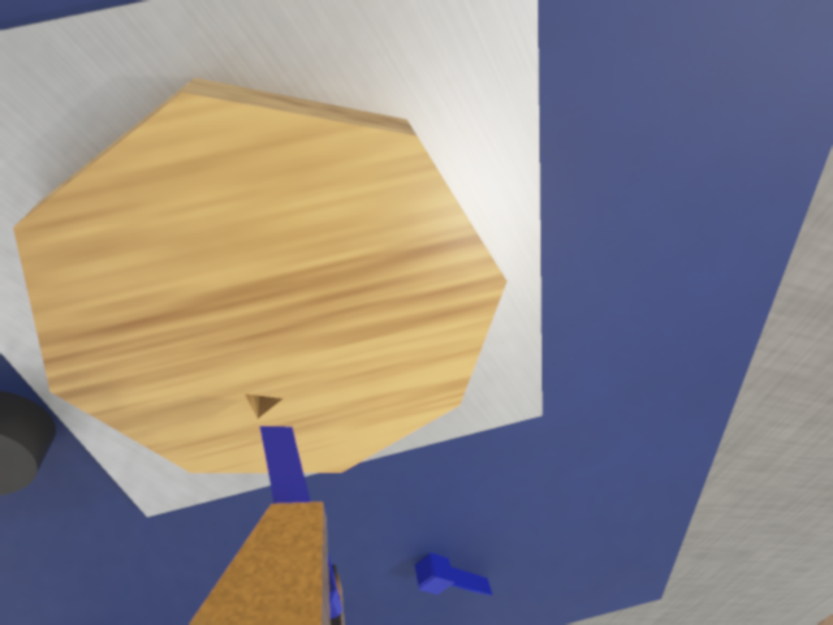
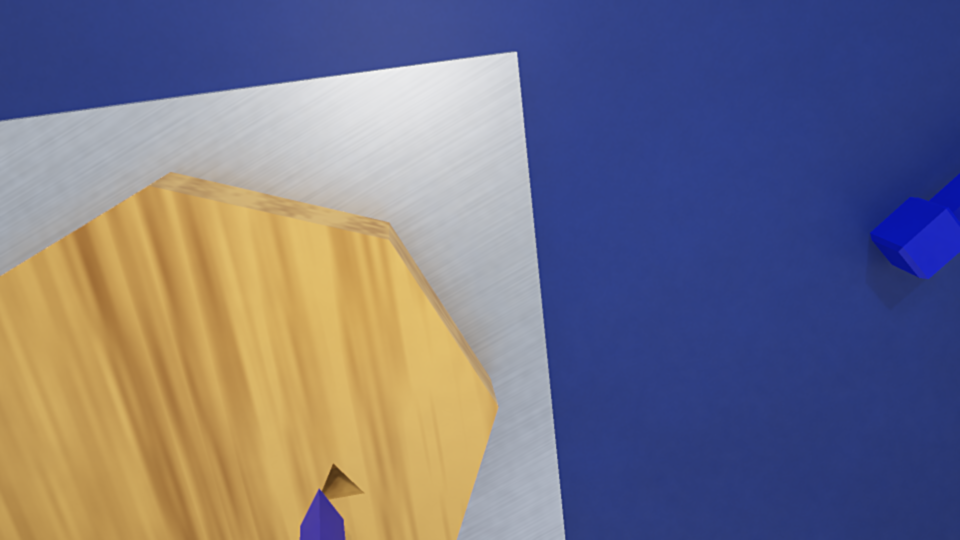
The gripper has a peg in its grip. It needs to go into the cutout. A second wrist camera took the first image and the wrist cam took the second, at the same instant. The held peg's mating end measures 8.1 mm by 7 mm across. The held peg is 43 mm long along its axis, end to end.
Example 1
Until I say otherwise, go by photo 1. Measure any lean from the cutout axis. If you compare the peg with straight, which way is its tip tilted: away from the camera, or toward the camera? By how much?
Toward the camera, 4.1 degrees

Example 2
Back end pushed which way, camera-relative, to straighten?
Toward the camera.

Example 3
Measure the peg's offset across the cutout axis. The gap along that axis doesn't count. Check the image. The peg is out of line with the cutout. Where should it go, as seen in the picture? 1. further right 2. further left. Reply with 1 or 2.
2

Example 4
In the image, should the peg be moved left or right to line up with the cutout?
Left

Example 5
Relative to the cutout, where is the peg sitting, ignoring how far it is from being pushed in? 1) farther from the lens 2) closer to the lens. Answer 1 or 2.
2

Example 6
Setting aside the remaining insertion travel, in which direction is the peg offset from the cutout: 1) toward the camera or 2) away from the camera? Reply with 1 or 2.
1

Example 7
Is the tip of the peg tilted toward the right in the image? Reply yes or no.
no

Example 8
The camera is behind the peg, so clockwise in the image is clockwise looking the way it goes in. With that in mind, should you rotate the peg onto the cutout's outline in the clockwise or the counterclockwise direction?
Rotate it in the counterclockwise direction.

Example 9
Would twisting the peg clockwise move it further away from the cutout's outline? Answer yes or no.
Yes
